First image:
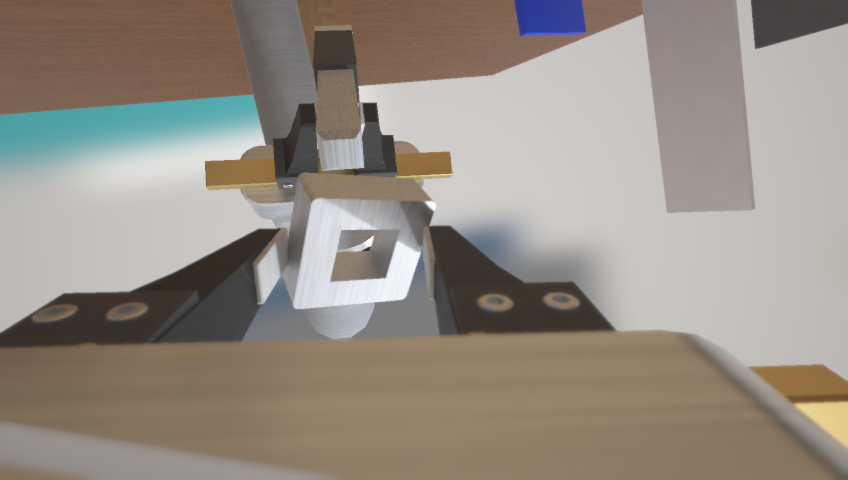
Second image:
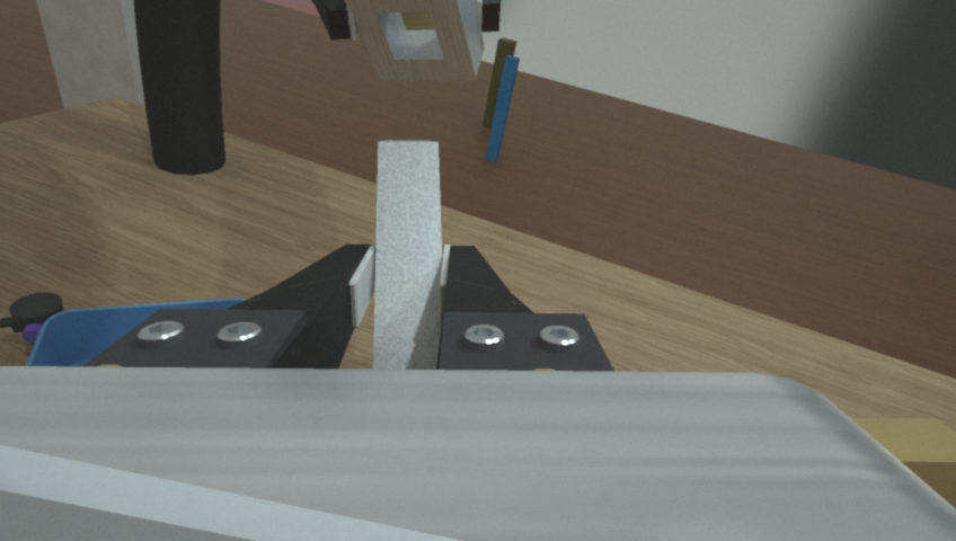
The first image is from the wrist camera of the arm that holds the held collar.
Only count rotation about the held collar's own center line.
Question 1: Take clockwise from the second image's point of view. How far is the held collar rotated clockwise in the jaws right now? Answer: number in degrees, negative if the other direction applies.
-17
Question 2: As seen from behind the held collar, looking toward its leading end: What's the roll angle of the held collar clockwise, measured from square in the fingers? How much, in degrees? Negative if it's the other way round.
17
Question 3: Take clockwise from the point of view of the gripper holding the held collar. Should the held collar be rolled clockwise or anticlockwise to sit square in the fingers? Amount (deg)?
17 deg anticlockwise
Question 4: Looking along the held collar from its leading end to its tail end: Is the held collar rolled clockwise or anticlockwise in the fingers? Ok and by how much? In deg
17 deg anticlockwise
